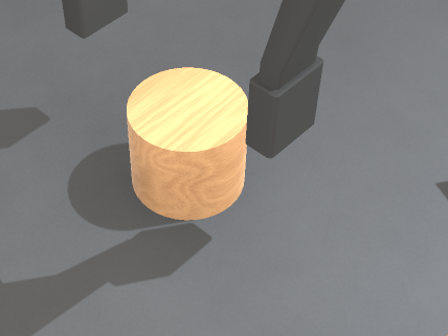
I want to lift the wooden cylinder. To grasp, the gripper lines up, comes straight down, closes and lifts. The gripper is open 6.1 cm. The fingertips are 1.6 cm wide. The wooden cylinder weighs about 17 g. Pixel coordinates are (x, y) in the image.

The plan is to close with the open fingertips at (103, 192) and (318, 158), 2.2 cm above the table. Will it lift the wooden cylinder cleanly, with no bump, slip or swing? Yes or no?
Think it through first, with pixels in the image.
Way in: clear.
The fingers overlap it by 0.8 cm from their tips.
They meet a corner or a slope.
That's too steep for friction to hold.
Answer: No
